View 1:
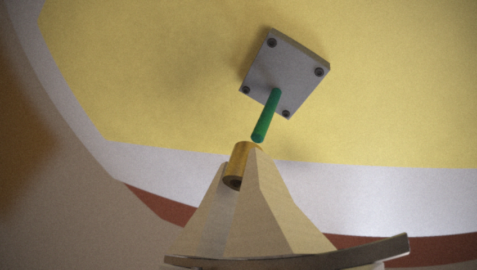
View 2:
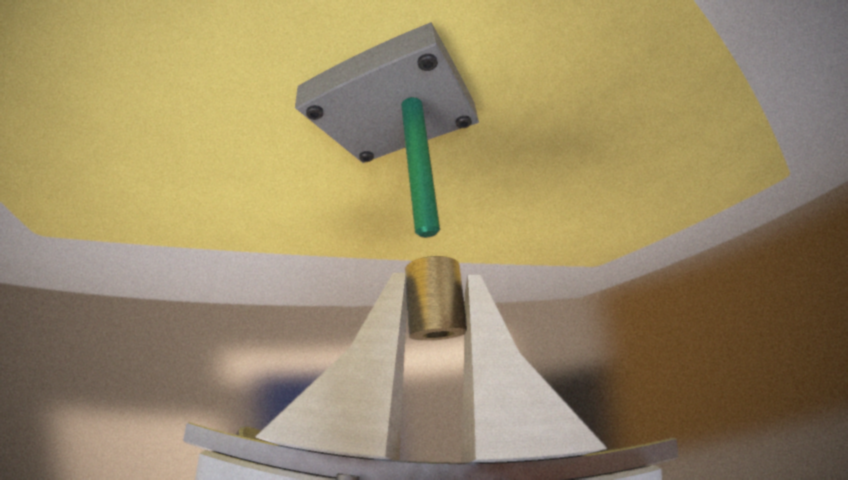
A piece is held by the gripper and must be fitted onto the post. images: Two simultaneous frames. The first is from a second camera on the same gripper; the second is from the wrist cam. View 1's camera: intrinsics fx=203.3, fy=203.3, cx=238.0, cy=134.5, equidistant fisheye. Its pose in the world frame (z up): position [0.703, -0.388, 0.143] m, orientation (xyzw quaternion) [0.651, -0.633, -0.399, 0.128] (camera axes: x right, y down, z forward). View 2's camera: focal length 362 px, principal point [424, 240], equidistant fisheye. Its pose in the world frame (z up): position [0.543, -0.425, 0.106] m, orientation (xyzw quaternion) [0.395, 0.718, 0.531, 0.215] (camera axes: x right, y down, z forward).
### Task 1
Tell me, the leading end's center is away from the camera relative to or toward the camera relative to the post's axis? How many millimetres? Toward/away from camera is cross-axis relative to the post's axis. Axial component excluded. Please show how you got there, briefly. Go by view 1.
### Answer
View 1: leading end at [248, 150], post at [256, 139]
View 2: leading end at [432, 266], post at [427, 234]
Let g be the gap along the axis, d the offset away from view 1's camera, and s the offset to the right in view 1
s ≈ -1.4 mm
In view 1 it looks 6.9 mm out along the axis: 0.75 g + 0.66 d + 0.01 s = 6.9
In view 2 it looks 9.8 mm out along the axis: 0.93 g - 0.18 d - 0.31 s = 9.8
Solving: g = 9.9 mm, d = -0.8 mm
So: Toward, 0.8 mm
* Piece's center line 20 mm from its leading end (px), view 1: [239, 183]
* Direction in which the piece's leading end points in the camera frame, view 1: [0.26, -0.73, 0.63]
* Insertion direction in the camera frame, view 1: [0.36, -0.67, 0.65]
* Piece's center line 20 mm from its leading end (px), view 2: [438, 332]
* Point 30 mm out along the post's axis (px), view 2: [440, 333]
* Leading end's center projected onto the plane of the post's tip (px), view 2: [428, 236]
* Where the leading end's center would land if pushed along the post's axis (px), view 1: [254, 138]
